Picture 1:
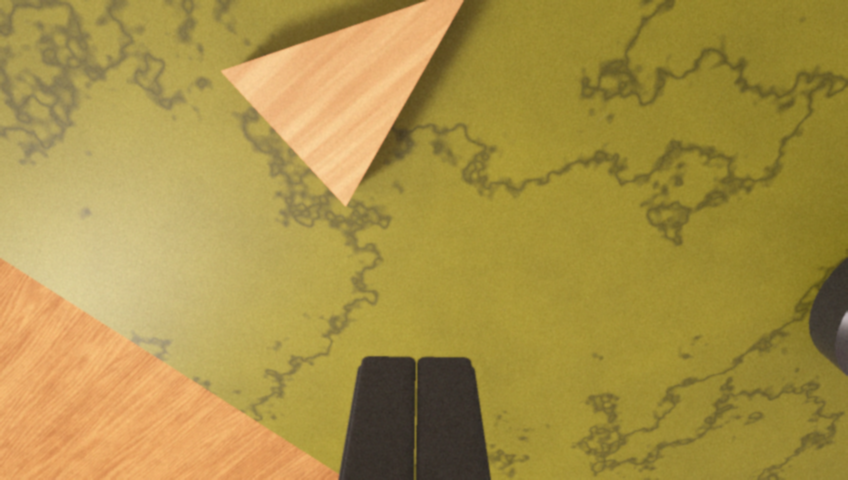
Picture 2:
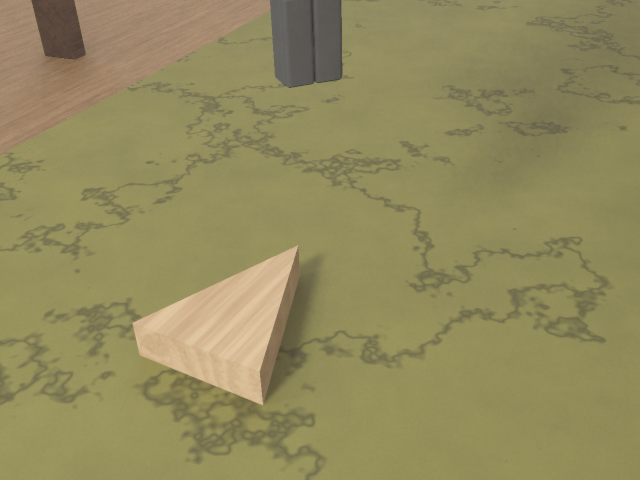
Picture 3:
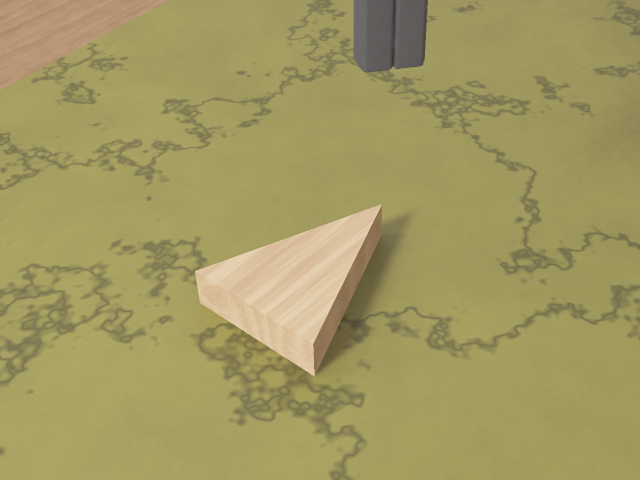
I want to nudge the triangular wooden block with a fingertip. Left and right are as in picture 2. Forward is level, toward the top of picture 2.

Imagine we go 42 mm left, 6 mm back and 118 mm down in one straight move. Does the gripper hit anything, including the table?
Yes
